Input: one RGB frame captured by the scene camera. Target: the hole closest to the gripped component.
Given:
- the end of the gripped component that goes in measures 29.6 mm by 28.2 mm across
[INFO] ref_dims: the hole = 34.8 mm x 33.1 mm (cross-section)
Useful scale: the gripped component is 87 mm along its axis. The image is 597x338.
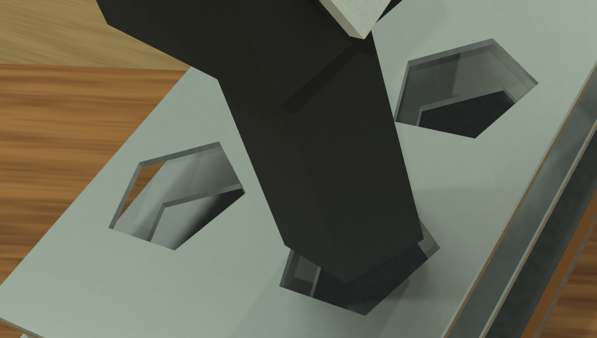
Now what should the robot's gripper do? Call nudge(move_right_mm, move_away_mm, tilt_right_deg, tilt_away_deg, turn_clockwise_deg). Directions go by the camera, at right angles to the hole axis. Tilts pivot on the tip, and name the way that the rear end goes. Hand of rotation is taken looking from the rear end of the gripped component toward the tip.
nudge(-1.6, -1.7, -2, 0, -13)
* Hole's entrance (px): (355, 247)
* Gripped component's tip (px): (355, 224)
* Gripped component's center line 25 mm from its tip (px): (328, 140)
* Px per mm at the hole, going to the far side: 3.5
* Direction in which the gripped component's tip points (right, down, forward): [0.25, 0.69, 0.68]
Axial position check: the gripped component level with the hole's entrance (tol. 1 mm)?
No
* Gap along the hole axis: 4.7 mm
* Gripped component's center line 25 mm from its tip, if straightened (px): (323, 141)
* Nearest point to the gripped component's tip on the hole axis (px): (350, 232)
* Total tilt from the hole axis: 2°
